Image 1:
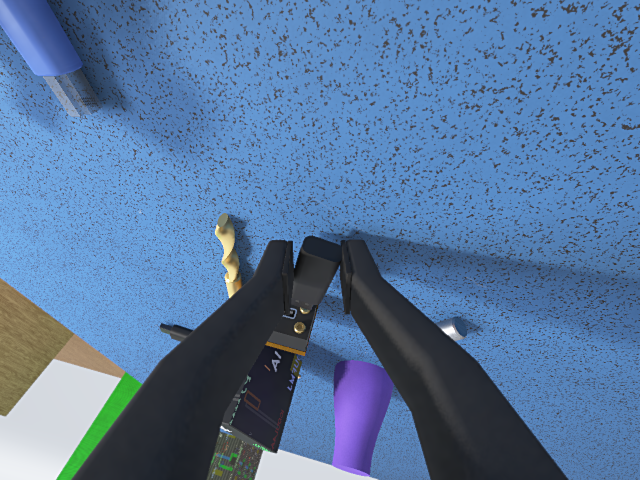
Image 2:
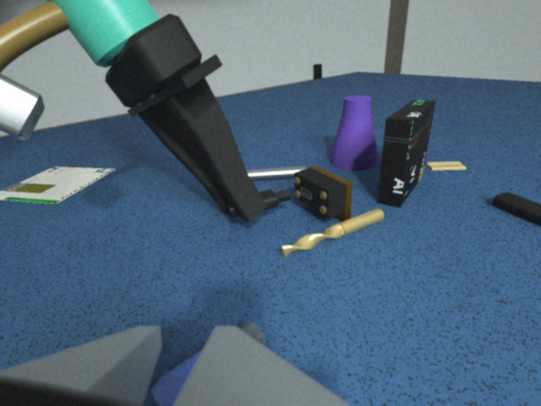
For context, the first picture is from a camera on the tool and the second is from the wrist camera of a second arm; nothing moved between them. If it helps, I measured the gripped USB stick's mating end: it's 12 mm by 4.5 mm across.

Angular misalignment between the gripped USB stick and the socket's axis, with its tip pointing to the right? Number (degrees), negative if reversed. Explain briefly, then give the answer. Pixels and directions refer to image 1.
Tip at (301, 303)
50 mm back along its center line: (322, 249)
If it were straight, that would be at (306, 244)
The difference has a component of 16.0 px to the right
At about 2.38 px/mm, that's 16.0 / 2.38 = 6.7 mm
Its tail end leans asin(6.7 / 50) = 8° that way, so its tip points to the left
Answer: -8

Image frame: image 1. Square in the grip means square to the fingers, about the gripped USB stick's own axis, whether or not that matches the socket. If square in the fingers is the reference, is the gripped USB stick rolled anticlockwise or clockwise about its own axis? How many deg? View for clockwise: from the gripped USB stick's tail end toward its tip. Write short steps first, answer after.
Across its tip, its midline runs from (290, 300) to (311, 307)
Square in the fingers, that would run from (290, 302) to (312, 305)
So it's rolled about 14° clockwise
Answer: 14° clockwise

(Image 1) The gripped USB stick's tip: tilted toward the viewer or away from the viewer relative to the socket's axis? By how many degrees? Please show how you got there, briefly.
Tip at (301, 303)
50 mm back along its center line: (322, 249)
If it were straight, that would be at (306, 244)
The difference has a component of 3.6 px toward the viewer
At about 1.83 px/mm, that's 3.6 / 1.83 = 2.0 mm
Its tail end leans asin(2.0 / 50) = 2° that way, so its tip points away from the viewer
Answer: 2° away

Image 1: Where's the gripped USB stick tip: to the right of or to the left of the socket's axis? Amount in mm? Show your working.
Tip at (301, 303), socket at (284, 311)
Gap along the axis ≈ 11.7 mm
Pushed straight in, it lands at (300, 314)
Its miss has a component of 15.9 px to the right
Scale that way ≈ 1.75 px/mm
Offset = 15.9 / 1.75 = 9.1 mm
Answer: 9.1 mm right
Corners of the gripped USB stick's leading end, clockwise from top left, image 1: (291, 296), (312, 303), (310, 311), (289, 303)
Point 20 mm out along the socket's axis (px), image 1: (284, 293)
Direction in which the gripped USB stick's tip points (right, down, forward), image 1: [-0.21, 0.61, 0.76]
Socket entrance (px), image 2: (306, 193)
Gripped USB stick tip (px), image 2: (287, 194)
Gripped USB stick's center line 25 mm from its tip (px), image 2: (259, 201)
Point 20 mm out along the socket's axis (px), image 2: (285, 200)
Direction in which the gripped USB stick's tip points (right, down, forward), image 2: [0.93, -0.23, 0.30]
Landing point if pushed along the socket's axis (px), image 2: (299, 190)

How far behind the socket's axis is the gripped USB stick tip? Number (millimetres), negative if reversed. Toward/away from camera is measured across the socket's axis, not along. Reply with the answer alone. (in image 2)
8.4

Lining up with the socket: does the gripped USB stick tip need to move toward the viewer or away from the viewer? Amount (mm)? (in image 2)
8.4 mm toward
